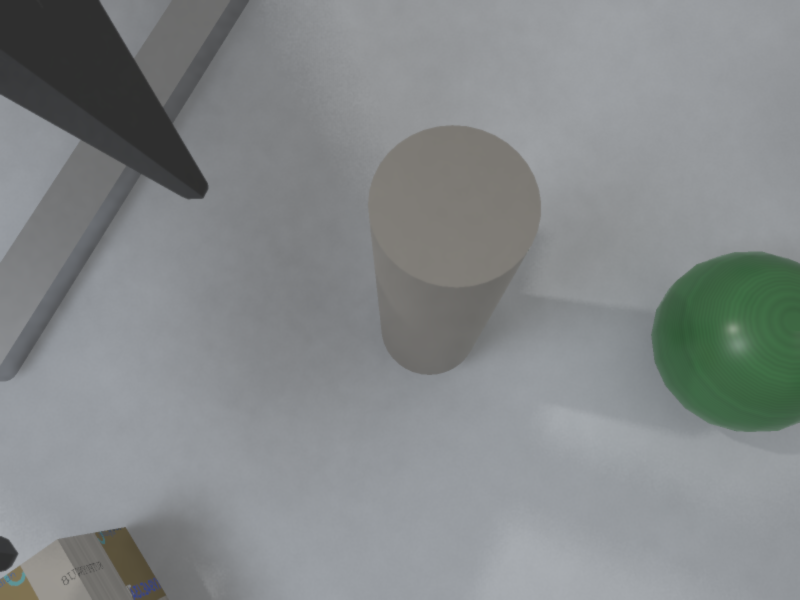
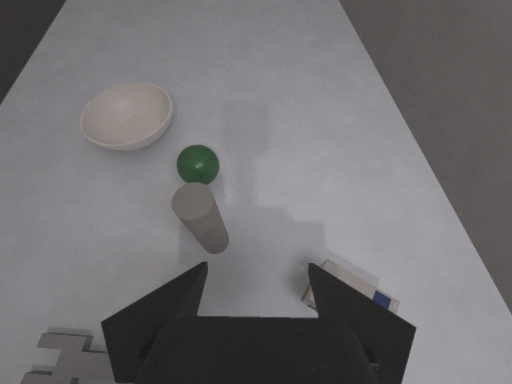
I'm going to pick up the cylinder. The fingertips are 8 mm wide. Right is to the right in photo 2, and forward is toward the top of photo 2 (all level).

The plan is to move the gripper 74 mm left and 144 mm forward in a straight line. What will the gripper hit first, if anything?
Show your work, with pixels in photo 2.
Path of the gripper's tip: (257, 266) to (179, 110)
Height above the table: 98 mm to 98 mm
After 31 mm, a finger hits the cylinder at (190, 221).
Answer: The cylinder
